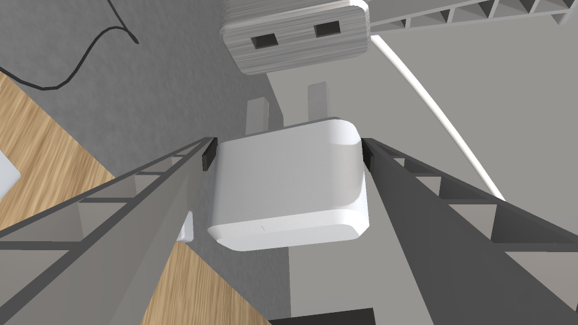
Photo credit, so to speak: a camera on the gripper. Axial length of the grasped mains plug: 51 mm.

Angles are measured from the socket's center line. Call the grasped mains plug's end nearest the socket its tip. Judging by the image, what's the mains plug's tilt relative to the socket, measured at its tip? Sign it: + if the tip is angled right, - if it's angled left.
3°
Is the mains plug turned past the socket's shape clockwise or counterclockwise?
counterclockwise
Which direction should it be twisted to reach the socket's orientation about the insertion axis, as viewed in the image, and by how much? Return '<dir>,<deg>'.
clockwise,9
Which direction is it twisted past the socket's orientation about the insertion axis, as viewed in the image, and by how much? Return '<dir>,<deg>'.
counterclockwise,9
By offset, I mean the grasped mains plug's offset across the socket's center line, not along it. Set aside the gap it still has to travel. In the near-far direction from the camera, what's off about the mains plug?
It's too far from the camera.
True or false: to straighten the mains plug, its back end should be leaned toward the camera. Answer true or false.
false
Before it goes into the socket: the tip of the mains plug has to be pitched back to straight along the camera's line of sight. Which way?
Toward the lens
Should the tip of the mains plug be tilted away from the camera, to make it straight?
No
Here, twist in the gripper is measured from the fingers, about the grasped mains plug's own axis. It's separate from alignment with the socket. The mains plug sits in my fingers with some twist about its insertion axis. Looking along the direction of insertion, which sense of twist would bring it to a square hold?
Clockwise
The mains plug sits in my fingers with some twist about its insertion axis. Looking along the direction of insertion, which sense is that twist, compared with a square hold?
Counterclockwise
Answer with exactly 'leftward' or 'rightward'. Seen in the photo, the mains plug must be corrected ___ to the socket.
rightward
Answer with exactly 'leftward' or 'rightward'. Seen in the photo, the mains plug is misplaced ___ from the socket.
leftward
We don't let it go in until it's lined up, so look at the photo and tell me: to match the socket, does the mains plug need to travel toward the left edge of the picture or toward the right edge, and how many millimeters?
Toward the right edge, 3.8 mm
